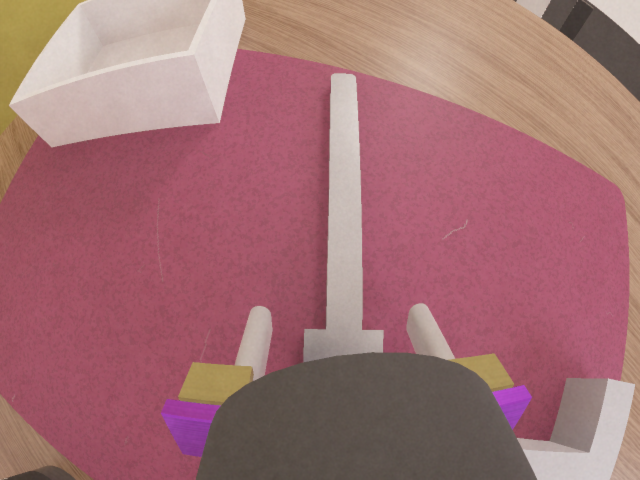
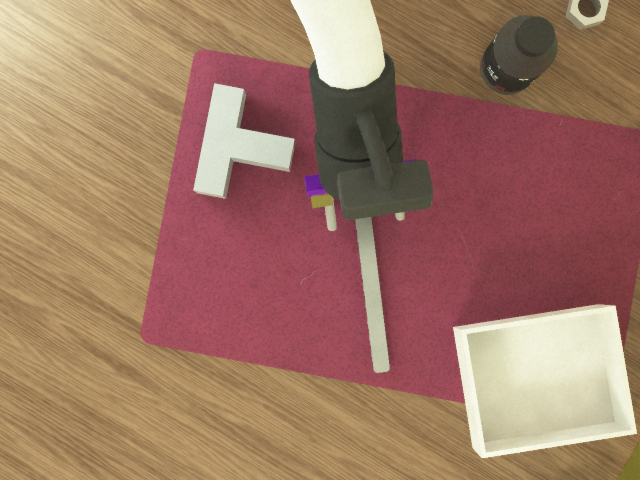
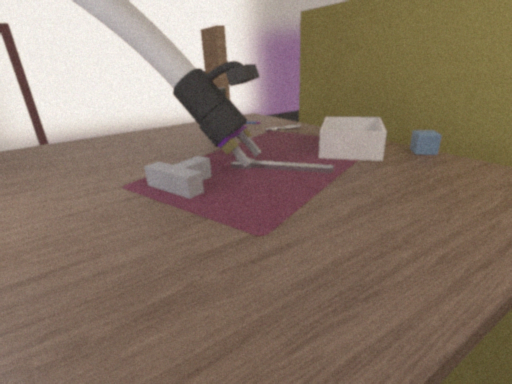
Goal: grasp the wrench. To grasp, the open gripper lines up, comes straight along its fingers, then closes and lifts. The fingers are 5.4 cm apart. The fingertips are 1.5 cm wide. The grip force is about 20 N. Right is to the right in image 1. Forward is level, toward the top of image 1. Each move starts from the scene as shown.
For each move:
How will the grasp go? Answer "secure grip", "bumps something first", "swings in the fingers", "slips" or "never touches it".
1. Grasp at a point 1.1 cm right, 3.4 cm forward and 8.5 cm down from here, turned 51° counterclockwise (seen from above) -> bumps something first
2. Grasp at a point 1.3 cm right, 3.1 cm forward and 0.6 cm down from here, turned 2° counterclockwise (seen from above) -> secure grip
